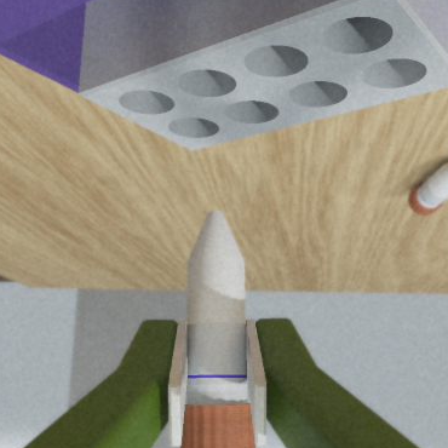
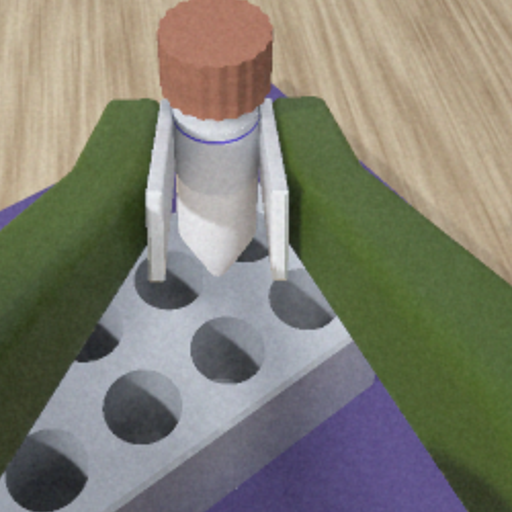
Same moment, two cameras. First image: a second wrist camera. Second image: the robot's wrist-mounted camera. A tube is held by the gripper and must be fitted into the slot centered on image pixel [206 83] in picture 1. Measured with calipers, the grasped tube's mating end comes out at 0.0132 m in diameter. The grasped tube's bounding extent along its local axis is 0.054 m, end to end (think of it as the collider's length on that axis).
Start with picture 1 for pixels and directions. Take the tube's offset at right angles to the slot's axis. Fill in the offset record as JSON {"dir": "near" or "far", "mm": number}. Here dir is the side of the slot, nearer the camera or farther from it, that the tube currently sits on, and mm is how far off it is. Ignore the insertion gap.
{"dir": "near", "mm": 7}
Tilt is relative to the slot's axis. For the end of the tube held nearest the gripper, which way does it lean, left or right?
right
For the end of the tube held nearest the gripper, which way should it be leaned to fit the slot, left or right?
left
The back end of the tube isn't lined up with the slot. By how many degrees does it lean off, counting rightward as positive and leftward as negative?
+3°
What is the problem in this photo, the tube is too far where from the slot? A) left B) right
B
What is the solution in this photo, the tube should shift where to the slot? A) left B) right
A
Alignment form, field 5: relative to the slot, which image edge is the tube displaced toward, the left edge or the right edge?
Right edge
